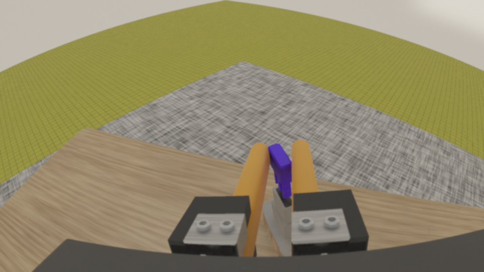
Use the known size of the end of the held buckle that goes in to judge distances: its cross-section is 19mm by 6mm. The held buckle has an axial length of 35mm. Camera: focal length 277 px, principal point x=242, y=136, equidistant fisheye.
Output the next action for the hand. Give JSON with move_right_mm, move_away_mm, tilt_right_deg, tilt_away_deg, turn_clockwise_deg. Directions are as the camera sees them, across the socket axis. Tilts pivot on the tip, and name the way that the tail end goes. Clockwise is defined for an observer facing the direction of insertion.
{"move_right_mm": 0.4, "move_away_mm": -0.1, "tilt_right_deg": 0, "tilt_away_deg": 0, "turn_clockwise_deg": 0}
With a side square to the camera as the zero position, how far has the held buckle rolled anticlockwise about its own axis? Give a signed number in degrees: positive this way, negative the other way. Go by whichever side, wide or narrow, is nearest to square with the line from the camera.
18
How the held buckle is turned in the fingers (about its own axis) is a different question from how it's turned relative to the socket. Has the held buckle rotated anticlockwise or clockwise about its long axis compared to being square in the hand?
Anticlockwise
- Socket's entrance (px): x=284, y=196
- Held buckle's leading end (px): x=283, y=188
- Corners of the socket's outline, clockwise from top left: x=275, y=188, x=283, y=185, x=294, y=204, x=285, y=208
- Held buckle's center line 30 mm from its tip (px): x=280, y=160
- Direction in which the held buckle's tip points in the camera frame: [0.17, 0.76, 0.63]
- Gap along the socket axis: 9 mm
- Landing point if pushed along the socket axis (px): x=283, y=196
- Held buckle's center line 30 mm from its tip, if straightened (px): x=280, y=160
